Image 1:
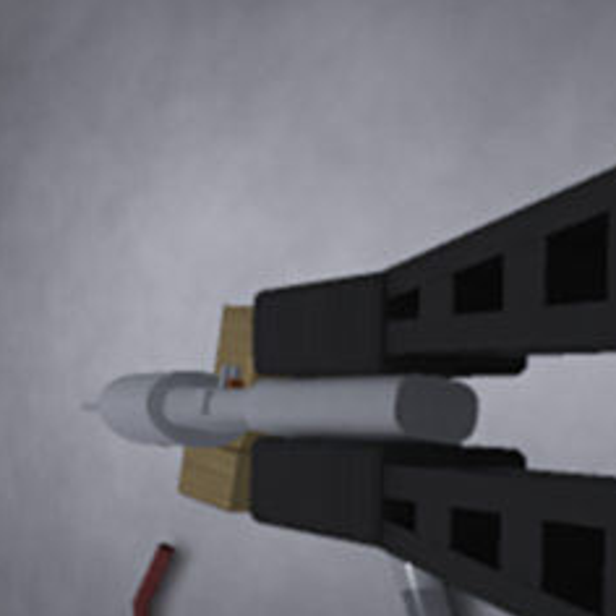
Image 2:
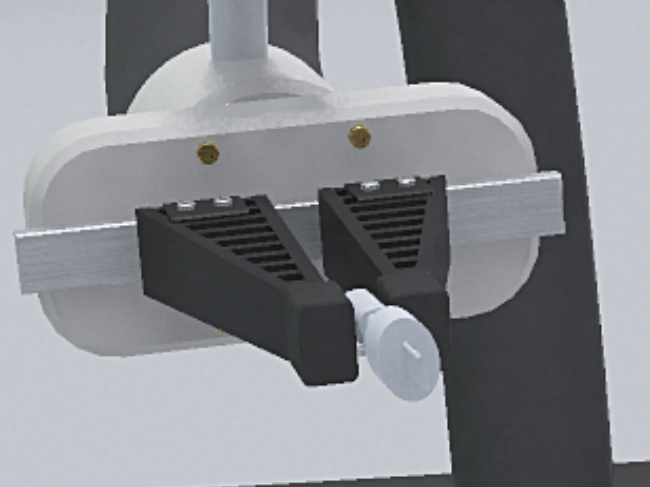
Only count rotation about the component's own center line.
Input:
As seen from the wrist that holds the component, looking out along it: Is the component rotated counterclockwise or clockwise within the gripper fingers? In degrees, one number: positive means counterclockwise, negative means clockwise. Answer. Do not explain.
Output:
-9.7
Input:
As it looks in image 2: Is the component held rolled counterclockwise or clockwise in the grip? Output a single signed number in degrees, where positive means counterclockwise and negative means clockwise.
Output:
+9.7
